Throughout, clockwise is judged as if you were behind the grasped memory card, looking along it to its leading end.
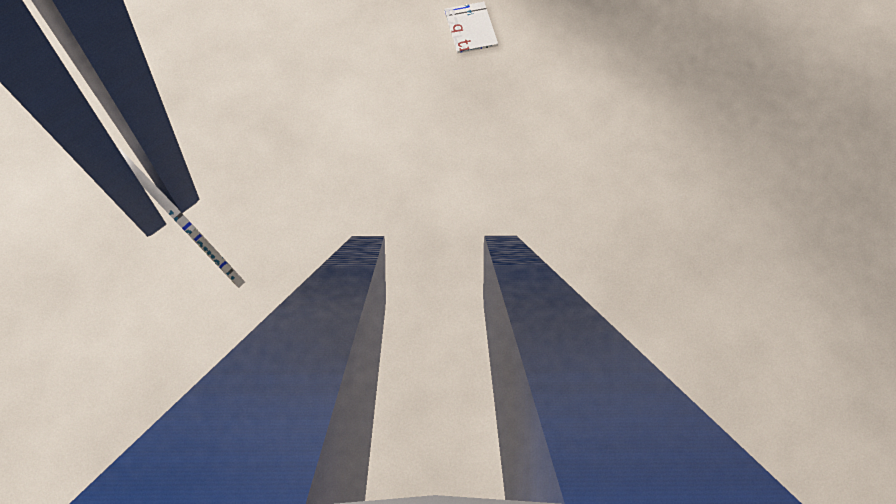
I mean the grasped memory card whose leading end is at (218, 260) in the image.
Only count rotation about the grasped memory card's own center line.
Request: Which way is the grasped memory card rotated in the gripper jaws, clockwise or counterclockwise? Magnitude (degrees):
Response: 7° clockwise
